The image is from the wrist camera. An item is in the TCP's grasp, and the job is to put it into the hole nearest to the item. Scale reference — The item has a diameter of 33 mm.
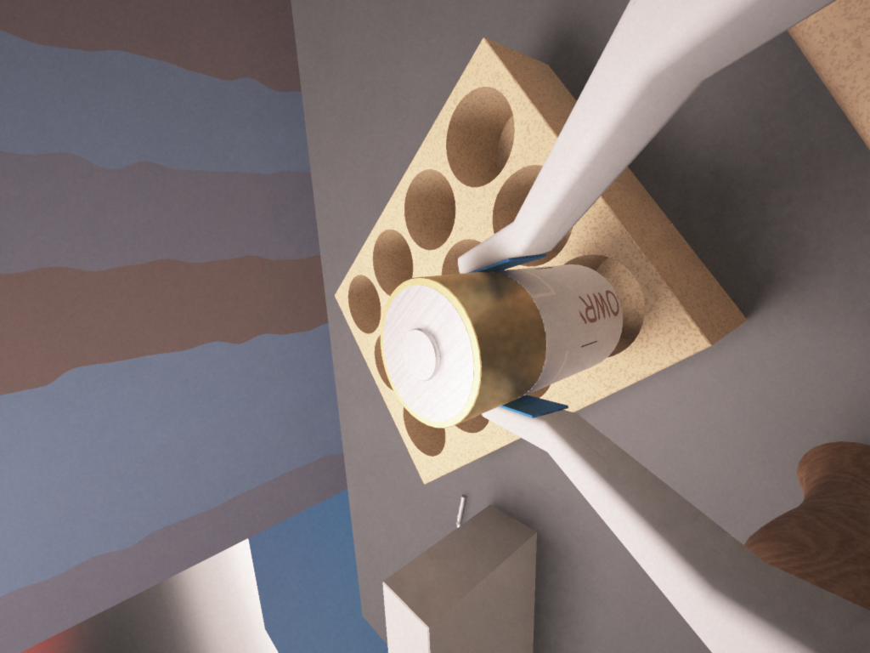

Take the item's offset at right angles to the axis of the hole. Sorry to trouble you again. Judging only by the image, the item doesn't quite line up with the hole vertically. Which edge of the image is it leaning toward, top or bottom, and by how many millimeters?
Bottom, 1.2 mm
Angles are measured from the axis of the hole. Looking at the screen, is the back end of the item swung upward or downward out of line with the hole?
upward
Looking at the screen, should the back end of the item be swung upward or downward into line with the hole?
downward
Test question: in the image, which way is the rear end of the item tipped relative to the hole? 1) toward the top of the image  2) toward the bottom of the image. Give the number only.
1
